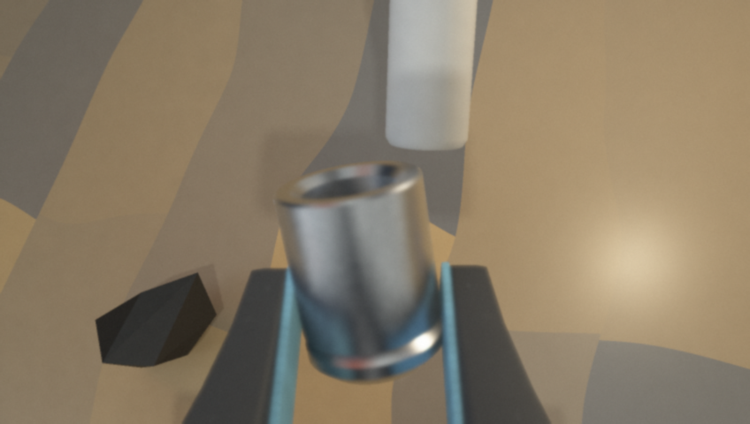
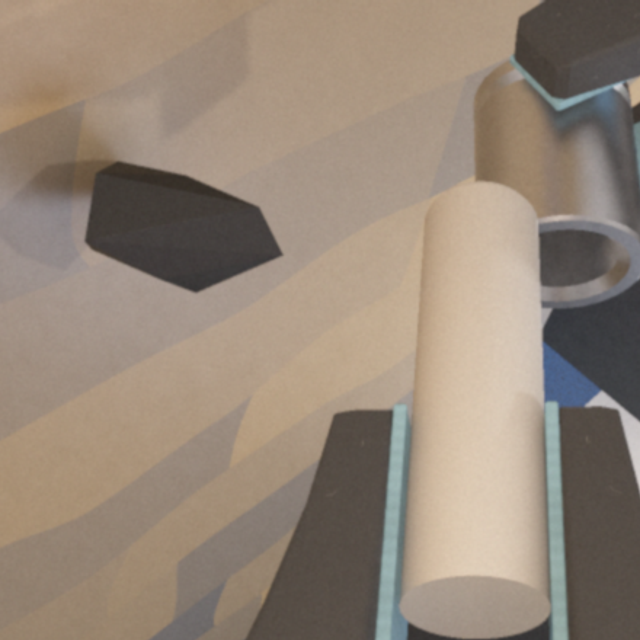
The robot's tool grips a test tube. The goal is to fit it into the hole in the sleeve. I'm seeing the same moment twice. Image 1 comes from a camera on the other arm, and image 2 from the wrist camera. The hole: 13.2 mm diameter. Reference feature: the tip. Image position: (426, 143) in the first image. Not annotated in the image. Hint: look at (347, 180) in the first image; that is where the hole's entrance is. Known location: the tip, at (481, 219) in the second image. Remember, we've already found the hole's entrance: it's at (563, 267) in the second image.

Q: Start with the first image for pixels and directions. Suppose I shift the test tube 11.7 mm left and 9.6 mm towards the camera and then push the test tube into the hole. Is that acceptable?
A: No. Swing the test tube's back end 11° left, pivoting on its tip. Then make that move, and push it straight in.
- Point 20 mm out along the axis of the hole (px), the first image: (319, 26)
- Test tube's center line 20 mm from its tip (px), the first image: (433, 1)
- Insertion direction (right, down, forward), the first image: [0.16, 0.94, 0.30]
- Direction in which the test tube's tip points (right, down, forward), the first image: [-0.03, 0.96, 0.27]
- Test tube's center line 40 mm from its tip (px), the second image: (475, 565)
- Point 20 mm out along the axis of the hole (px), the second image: (574, 424)
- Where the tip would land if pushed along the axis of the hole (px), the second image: (481, 210)
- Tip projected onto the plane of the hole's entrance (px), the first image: (427, 151)
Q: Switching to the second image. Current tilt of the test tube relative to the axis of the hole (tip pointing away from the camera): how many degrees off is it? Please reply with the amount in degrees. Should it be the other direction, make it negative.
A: 11
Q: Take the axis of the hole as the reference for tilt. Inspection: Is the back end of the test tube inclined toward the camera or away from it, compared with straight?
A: The back end is inclined 11° toward the camera.
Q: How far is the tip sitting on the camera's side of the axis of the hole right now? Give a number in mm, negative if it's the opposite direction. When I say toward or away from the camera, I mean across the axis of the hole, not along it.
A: 12.4
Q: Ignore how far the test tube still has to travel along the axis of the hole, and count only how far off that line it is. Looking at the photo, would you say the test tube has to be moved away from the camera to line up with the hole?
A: Yes
